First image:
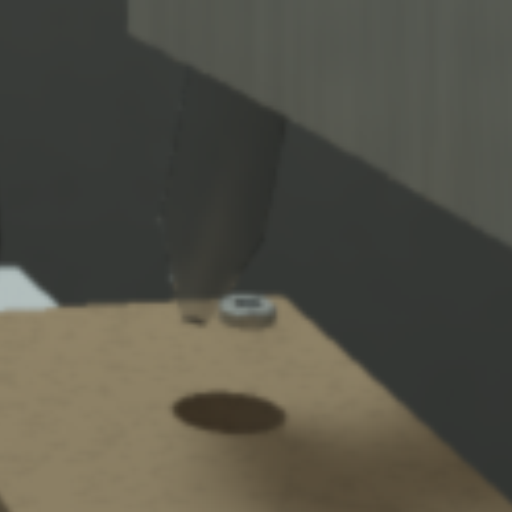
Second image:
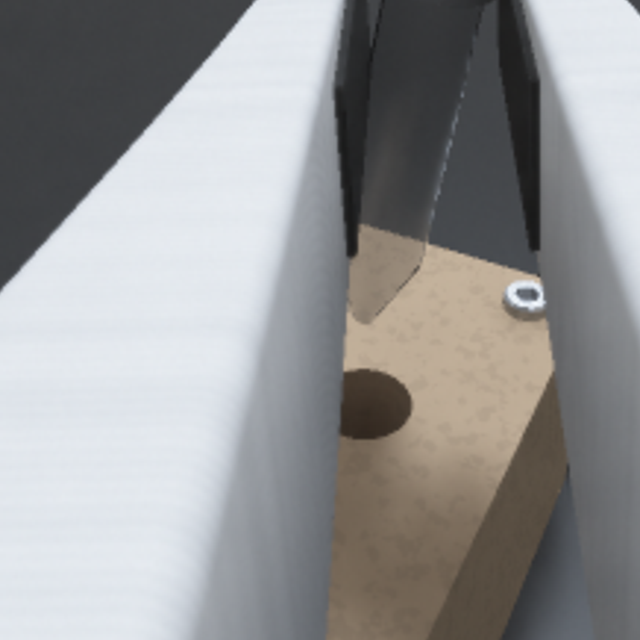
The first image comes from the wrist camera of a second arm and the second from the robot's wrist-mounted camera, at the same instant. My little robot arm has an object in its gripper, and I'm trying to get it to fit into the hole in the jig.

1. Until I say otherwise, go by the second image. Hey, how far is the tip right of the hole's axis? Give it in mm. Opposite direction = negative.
-0.3
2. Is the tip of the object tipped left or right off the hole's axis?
Left
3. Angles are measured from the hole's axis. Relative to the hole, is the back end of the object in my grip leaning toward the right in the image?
Yes
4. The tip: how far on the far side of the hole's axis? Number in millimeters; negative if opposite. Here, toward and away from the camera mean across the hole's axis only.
4.4
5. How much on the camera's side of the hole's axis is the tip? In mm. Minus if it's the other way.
-4.4
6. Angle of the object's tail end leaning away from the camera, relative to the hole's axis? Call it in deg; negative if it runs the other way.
-0.4
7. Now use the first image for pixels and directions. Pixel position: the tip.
[194, 321]
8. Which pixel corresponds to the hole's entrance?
[229, 412]
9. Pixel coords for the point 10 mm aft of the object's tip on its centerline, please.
[216, 202]
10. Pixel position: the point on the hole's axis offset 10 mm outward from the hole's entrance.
[238, 295]
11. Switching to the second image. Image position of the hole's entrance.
[363, 403]
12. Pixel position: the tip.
[363, 316]
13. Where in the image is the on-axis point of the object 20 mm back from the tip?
[402, 137]
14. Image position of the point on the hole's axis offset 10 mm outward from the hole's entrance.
[366, 317]
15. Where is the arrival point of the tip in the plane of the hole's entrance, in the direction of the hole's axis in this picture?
[361, 370]
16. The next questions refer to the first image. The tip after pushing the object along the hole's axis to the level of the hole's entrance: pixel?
[188, 397]
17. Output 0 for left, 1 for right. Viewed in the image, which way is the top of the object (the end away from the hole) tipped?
1
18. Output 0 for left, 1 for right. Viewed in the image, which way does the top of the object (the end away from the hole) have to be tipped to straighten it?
0
